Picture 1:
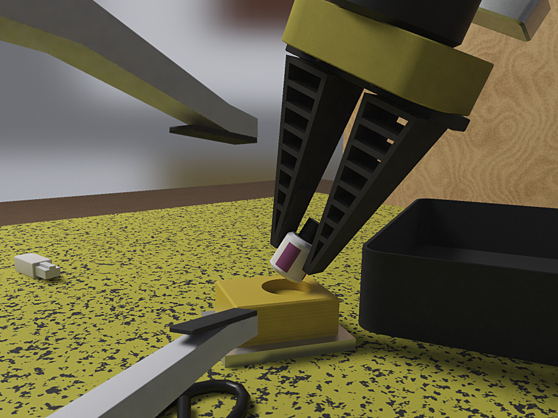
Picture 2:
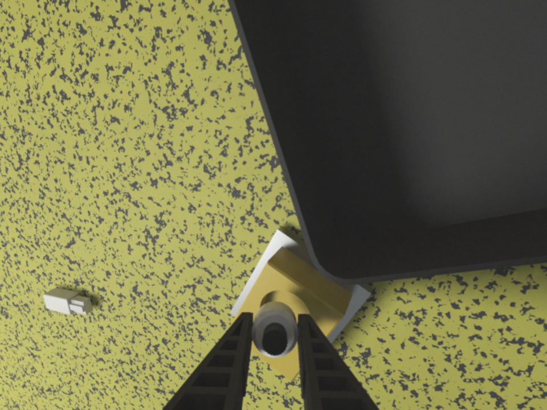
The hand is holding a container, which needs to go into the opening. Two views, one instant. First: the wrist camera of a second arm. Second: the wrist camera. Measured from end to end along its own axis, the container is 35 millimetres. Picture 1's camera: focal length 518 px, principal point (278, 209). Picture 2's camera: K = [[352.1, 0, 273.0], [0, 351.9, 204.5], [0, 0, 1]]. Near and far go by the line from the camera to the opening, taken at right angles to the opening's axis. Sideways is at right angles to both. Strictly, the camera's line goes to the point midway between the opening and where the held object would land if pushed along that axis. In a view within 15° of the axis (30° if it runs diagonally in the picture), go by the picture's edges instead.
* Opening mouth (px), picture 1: (287, 286)
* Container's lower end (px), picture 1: (284, 273)
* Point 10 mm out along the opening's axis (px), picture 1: (287, 269)
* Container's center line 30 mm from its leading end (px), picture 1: (312, 229)
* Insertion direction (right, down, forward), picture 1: [-0.02, 0.98, 0.17]
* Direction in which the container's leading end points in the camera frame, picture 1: [-0.53, 0.84, 0.11]
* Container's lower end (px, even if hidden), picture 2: (275, 321)
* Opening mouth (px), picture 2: (284, 315)
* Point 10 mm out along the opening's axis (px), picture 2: (277, 325)
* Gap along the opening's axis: 7.1 mm
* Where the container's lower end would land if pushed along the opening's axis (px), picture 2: (280, 314)
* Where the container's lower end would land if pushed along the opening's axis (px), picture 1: (283, 285)
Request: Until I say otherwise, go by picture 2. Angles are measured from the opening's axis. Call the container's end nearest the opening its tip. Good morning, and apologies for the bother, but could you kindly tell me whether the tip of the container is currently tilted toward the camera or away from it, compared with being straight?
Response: Away
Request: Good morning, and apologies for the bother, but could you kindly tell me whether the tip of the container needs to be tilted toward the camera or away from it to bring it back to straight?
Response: Toward
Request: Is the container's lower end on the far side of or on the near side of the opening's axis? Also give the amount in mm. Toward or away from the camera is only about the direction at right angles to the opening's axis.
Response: Far side, 1.2 mm
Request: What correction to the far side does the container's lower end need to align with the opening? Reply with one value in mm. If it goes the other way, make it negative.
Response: -1.2
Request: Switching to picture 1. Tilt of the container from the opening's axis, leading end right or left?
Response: Left
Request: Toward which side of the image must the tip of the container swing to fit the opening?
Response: Right
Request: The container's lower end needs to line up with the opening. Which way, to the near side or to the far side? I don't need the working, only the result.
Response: Near side
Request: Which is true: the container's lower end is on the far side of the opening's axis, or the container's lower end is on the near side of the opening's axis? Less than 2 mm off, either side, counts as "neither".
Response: neither
